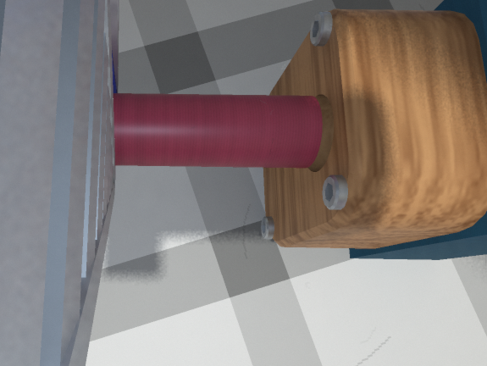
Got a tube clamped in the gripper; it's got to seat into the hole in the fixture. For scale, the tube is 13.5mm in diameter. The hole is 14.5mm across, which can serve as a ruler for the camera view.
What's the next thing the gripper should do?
It's lined up and straight, so slide it straight in.
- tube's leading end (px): (307,132)
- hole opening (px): (316,133)
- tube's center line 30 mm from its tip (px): (148,130)
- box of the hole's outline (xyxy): [301, 94, 333, 171]
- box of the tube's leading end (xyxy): [294, 95, 322, 167]
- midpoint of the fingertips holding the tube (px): (91,135)
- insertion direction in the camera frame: [1.00, 0.02, 0.00]
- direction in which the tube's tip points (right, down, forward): [1.00, 0.01, 0.00]
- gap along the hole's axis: 1.9 mm
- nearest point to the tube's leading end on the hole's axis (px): (306,133)
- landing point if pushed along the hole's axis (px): (317,132)
